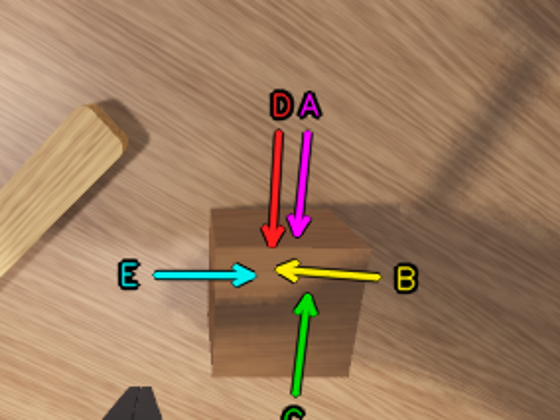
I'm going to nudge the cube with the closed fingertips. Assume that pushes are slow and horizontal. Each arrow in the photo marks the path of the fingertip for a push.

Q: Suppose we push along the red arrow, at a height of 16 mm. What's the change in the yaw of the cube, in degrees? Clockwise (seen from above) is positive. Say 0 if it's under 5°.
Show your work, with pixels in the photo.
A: The push goes from (278, 132) to (272, 244).
In the photo, it goes mostly down.
The center of mass is at (274, 287). Projected to the push's height, it's at (270, 276).
The push's line passes through the center of mass.
Pushing down, through the center of mass, slides it with almost no turn.
Answer: 0
